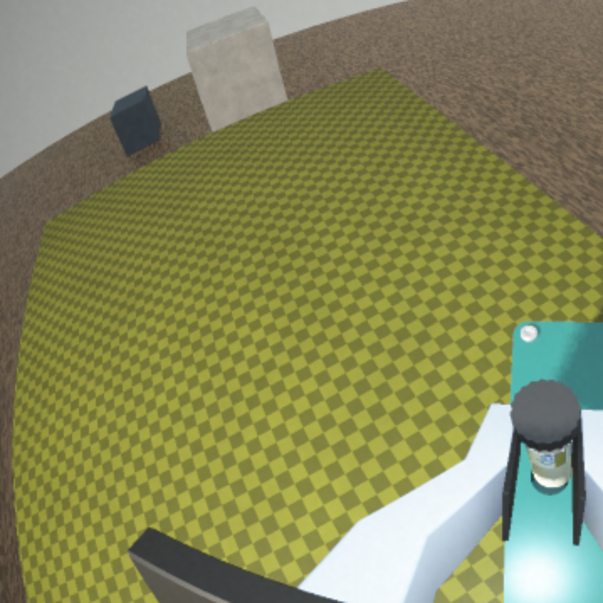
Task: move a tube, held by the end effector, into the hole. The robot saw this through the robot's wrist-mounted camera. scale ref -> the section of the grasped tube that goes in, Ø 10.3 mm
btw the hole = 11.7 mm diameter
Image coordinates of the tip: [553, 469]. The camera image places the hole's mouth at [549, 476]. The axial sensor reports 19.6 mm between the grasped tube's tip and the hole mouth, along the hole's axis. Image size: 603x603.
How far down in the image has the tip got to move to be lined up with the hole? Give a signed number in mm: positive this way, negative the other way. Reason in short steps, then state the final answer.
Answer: Tip at [553, 469], hole at [549, 476]
Gap along the axis ≈ 19.6 mm
Pushed straight in, it lands at [550, 484]
Its miss has a component of 7.7 px down in the image
Scale that way ≈ 3.12 px/mm
Offset = 7.7 / 3.12 = 2.5 mm
Answer: -2.5
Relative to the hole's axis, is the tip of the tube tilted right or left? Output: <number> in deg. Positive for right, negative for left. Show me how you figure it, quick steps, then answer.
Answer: Tip at [553, 469]
30 mm back along its center line: [548, 434]
If it were straight, that would be at [558, 436]
The difference has a component of 9.9 px left
At about 4.86 px/mm, that's 9.9 / 4.86 = 2.0 mm
Its rear end leans asin(2.0 / 30) = 4° that way, so its tip points right
Answer: 4
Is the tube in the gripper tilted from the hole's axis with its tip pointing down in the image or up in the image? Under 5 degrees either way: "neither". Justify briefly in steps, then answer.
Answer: Tip at [553, 469]
30 mm back along its center line: [548, 434]
If it were straight, that would be at [558, 436]
The difference has a component of 1.2 px up in the image
At about 4.5 px/mm, that's 1.2 / 4.5 = 0.3 mm
Its rear end leans asin(0.3 / 30) = 1° that way, so its tip points down in the image
Answer: neither
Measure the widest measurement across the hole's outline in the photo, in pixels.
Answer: 39 px
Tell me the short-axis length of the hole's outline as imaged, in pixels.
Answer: 36 px
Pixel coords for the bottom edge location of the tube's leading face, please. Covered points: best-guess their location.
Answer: [553, 486]
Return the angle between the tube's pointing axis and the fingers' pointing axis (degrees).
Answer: 54 degrees
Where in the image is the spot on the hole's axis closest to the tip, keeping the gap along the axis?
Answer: [552, 461]
